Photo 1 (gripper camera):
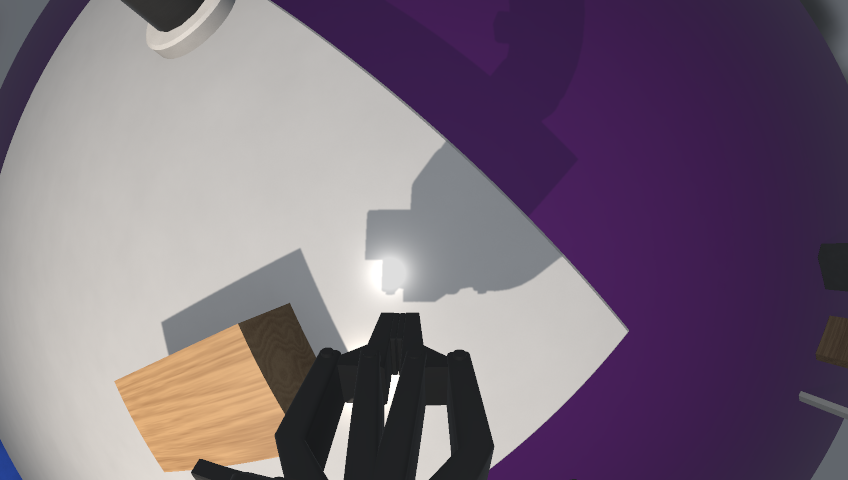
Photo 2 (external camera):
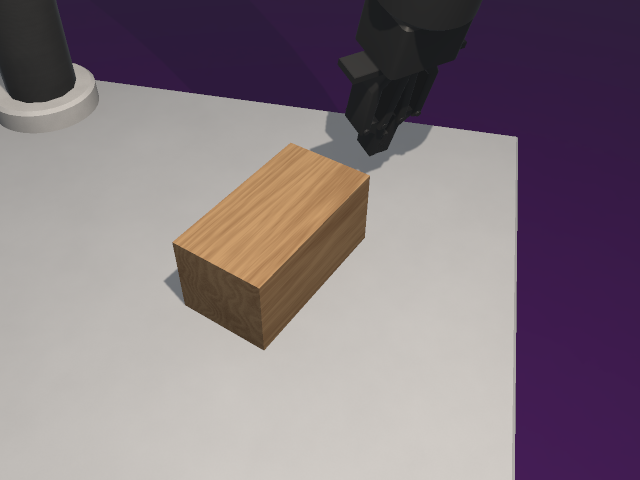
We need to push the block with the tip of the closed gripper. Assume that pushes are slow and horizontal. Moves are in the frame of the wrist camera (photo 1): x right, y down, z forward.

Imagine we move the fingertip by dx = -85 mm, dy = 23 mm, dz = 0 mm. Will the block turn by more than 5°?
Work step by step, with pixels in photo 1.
The push goes from (400, 329) to (240, 361).
In photo 1, it goes mostly left.
The center of mass is at (217, 395). Projected to the push's height, it's at (213, 398).
The push's line passes above the center of mass.
Pushing left, above the center of mass, turns it counterclockwise.
Answer: Yes.
